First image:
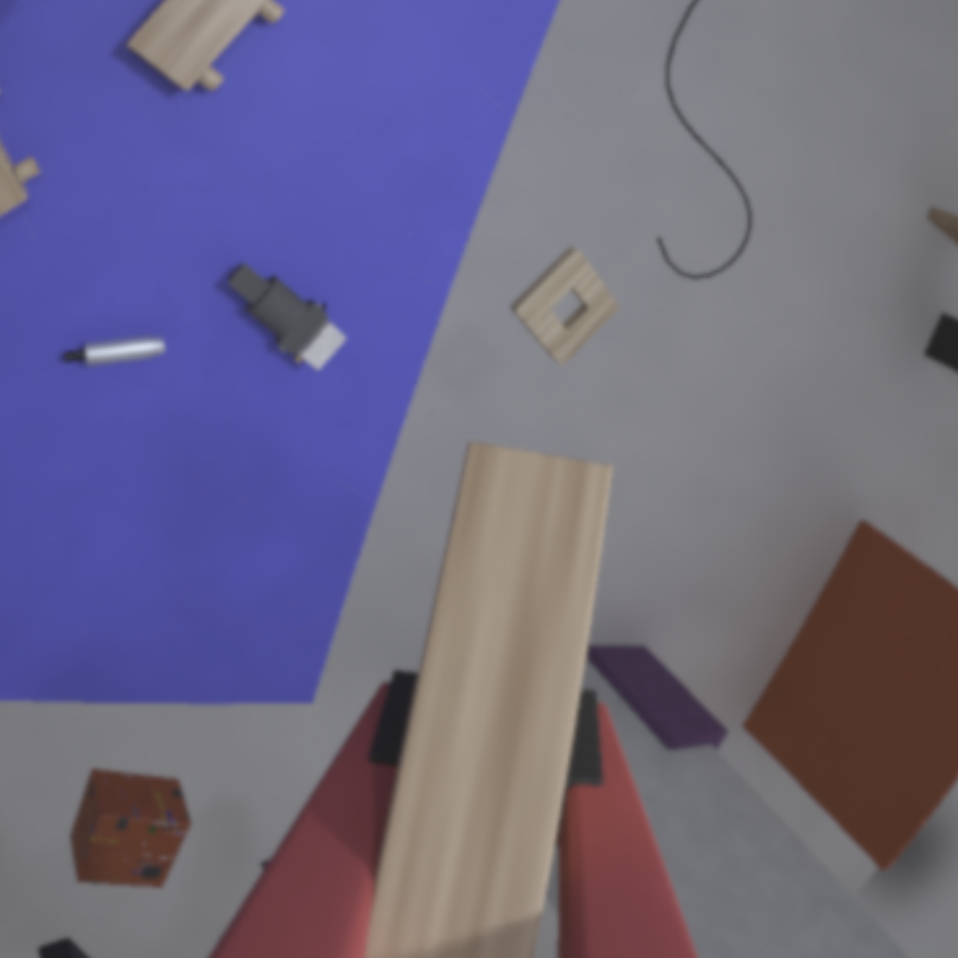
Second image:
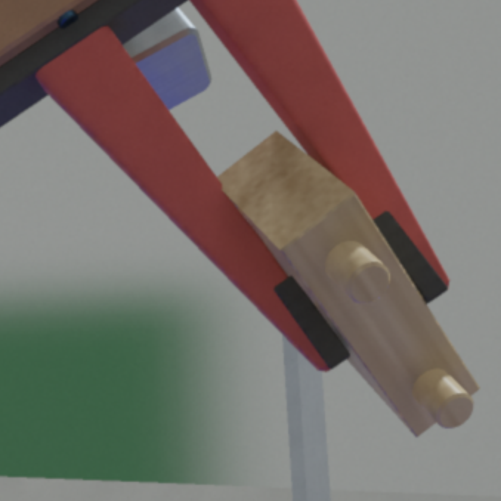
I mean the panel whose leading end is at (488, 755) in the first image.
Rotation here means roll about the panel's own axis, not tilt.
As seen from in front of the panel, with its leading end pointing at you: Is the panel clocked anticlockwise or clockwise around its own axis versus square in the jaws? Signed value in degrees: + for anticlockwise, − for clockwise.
5
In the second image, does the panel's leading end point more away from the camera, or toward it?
Toward
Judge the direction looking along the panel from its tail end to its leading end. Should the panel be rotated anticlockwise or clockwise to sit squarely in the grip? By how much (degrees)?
5 degrees anticlockwise
